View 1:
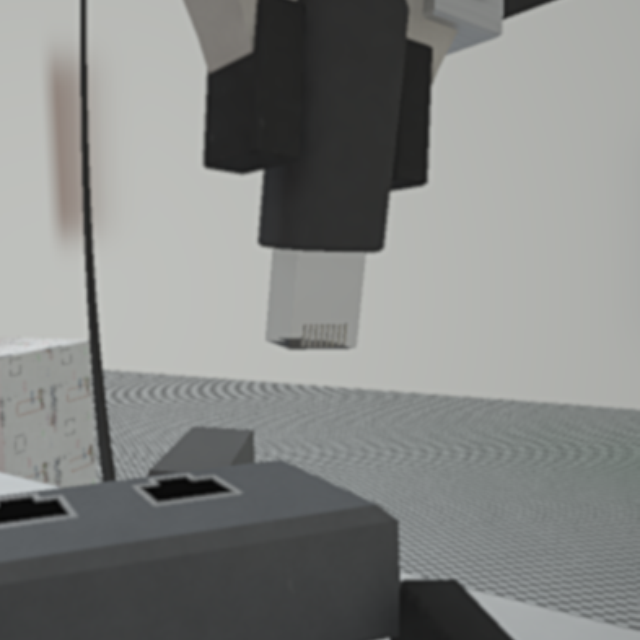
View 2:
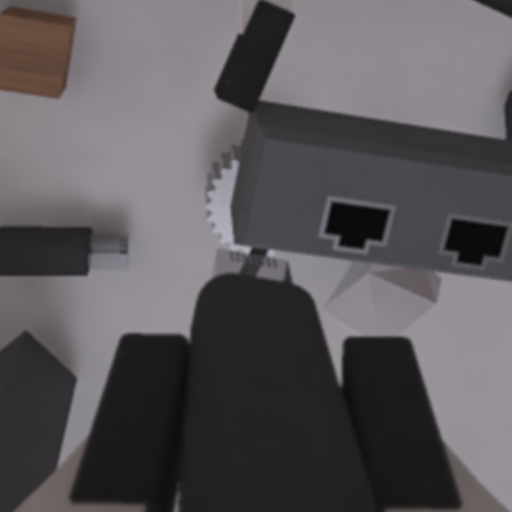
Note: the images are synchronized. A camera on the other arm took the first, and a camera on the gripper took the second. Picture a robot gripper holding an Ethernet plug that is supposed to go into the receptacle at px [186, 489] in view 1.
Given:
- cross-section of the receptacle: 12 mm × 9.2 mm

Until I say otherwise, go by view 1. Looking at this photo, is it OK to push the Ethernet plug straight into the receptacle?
Not yet. Swing the Ethernet plug's rear end 6° left and 5° away from the camera, pivoting on its tip. Move the Ethernet plug 0.0187 m left and 0.0130 m toward the camera. Then push it straight in.
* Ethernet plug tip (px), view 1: (309, 345)
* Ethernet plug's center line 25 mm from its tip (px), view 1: (324, 183)
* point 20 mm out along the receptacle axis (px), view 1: (180, 353)
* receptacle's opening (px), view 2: (357, 221)
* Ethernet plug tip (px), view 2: (248, 272)
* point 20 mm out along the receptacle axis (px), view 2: (385, 283)
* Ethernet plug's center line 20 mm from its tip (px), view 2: (255, 342)
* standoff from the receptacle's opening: 0.0196 m
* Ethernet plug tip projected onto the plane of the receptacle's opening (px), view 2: (240, 213)
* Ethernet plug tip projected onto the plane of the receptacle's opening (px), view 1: (314, 468)
